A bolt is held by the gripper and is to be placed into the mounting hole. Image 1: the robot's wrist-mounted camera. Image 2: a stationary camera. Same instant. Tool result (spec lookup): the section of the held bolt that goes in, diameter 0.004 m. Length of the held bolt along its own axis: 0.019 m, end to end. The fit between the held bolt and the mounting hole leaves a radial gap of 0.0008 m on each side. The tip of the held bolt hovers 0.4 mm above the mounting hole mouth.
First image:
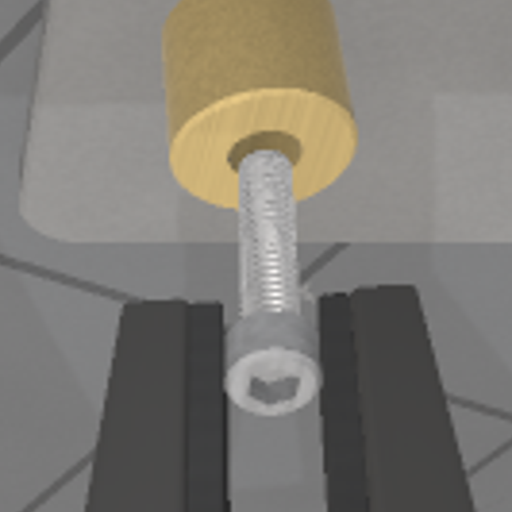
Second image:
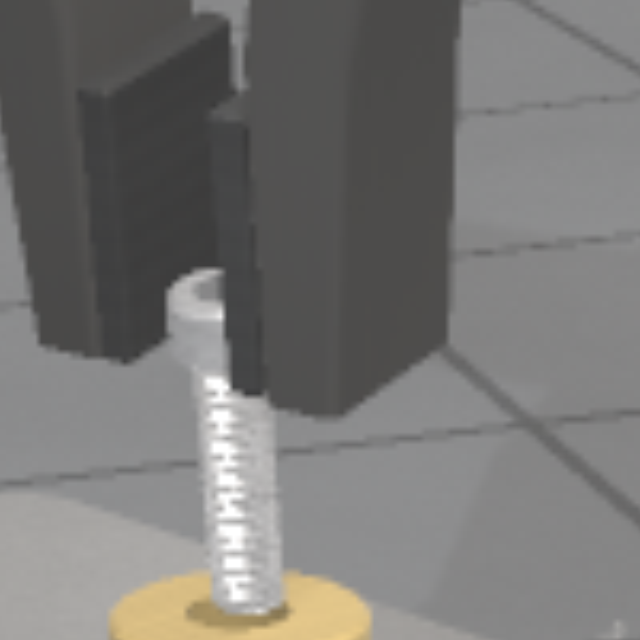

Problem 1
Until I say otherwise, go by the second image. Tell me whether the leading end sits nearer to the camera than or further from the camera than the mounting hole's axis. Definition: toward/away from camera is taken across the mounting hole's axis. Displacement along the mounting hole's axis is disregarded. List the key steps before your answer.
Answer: The second image: leading end at [248, 598], mounting hole at [238, 611]
The first image: leading end at [265, 167], mounting hole at [265, 154]
Let g be the gap along the axis, d the offset away from the second image's camera, and s the offset to the right in the second image
s ≈ 0.6 mm
In the second image it looks 0.7 mm out along the axis: 0.94 g + 0.35 d = 0.7
In the first image it looks -0.1 mm across the axis (right is positive): 0.54 d - 0.84 s = -0.1
Solving: g = 0.5 mm, d = 0.7 mm
Answer: further

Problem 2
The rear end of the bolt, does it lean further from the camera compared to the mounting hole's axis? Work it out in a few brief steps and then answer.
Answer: If it were straight, the bolt would be seen about 70° from end-on
It's seen about 61° from end-on
Its rear end leans 70 - 61 = 9° nearer to the camera, so its leading end points further from the camera
Answer: no

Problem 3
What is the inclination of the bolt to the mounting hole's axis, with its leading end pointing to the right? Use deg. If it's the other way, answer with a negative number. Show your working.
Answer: Leading end at [248, 598]
10 mm back along its center line: [235, 435]
If it were straight, that would be at [239, 424]
The difference has a component of 4.6 px to the left
At about 19.0 px/mm, that's 4.6 / 19.0 = 0.2 mm
Its rear end leans asin(0.2 / 10) = 1° that way, so its leading end points to the right
Answer: 1

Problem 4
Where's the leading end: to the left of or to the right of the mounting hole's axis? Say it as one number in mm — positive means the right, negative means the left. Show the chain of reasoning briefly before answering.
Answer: Leading end at [248, 598], mounting hole at [238, 611]
Gap along the axis ≈ 0.4 mm
Pushed straight in, it lands at [249, 606]
Its miss has a component of 11.1 px to the right
Scale that way ≈ 18.78 px/mm
Offset = 11.1 / 18.78 = 0.6 mm
Answer: 0.6
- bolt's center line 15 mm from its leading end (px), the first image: [271, 337]
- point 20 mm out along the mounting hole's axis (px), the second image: [220, 258]
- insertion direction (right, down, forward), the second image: [0.10, 0.97, 0.23]
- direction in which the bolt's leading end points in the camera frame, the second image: [0.15, 0.92, 0.37]
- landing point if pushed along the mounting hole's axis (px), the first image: [264, 162]

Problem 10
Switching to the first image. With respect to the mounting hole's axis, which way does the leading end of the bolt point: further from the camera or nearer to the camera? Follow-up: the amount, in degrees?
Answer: further, 8°
